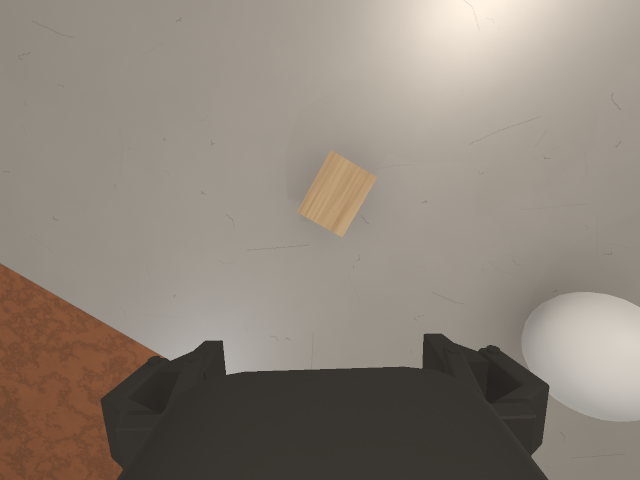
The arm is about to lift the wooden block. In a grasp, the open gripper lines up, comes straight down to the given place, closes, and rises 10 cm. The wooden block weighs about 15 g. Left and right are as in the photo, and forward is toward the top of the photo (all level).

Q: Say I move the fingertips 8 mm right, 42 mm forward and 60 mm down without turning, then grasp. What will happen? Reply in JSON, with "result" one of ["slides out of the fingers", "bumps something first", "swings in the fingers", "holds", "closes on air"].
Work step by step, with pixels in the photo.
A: Open fingertips: (263, 241) and (407, 237)
Their height above the table: 11 mm
Way in: clear.
The fingers overlap it by 9 mm from their tips.
They meet a corner or a slope.
That's too steep for friction to hold.
Answer: {"result": "slides out of the fingers"}
